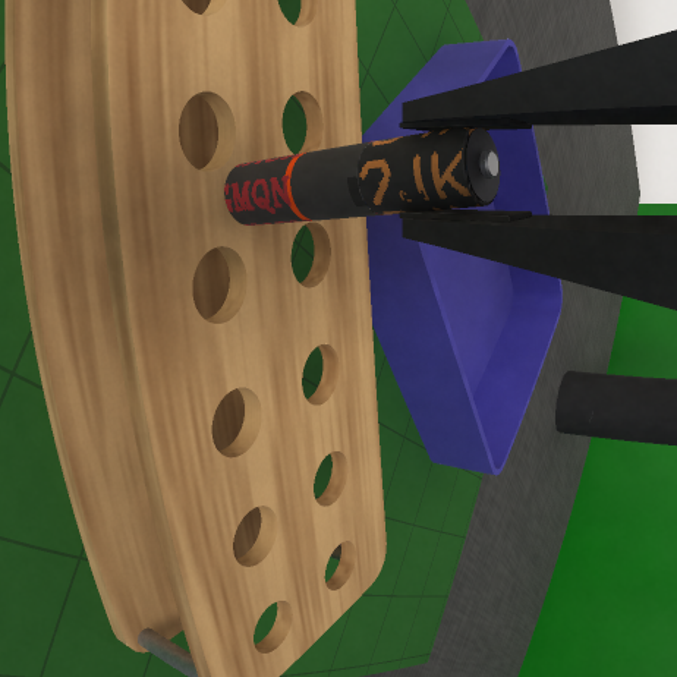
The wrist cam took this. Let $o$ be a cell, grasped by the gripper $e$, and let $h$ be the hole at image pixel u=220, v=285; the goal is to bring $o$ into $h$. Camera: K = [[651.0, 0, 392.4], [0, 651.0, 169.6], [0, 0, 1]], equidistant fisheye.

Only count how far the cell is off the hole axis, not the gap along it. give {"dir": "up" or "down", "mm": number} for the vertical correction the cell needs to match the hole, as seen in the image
{"dir": "down", "mm": 15.4}

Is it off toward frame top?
Yes

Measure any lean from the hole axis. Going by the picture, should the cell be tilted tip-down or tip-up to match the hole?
tip-up

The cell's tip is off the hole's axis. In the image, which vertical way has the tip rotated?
Down

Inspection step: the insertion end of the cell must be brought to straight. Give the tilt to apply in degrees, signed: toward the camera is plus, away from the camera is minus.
5.3°

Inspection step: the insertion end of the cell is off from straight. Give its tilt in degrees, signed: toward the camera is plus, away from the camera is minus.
-5.3°

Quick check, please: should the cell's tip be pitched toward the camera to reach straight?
Yes

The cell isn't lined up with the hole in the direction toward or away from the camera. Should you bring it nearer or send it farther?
Nearer

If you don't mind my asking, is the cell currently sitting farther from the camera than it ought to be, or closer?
farther
